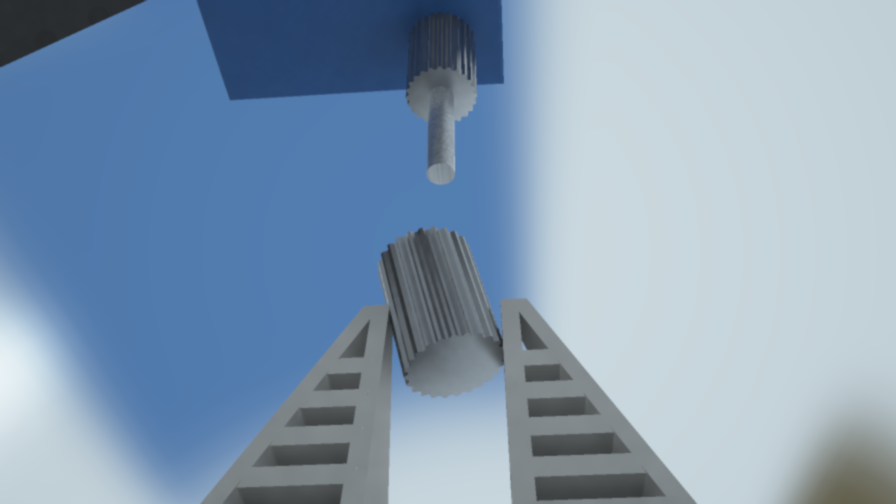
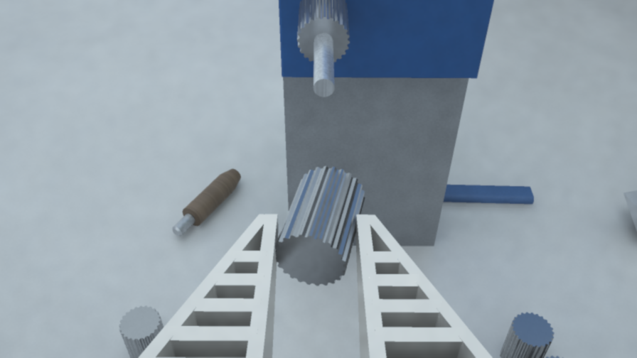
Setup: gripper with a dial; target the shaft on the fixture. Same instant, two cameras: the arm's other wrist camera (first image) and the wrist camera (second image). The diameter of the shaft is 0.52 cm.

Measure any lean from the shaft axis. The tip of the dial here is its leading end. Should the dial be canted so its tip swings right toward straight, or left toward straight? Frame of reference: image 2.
Left
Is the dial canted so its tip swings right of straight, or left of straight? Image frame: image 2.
Right
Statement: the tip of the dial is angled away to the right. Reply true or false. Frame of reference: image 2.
true
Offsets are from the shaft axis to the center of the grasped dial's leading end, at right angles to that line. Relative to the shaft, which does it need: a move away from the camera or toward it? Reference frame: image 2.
toward
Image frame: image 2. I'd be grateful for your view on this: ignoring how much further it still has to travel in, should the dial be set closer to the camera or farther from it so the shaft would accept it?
closer
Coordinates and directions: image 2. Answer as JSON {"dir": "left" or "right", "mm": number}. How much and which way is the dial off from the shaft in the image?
{"dir": "right", "mm": 2}
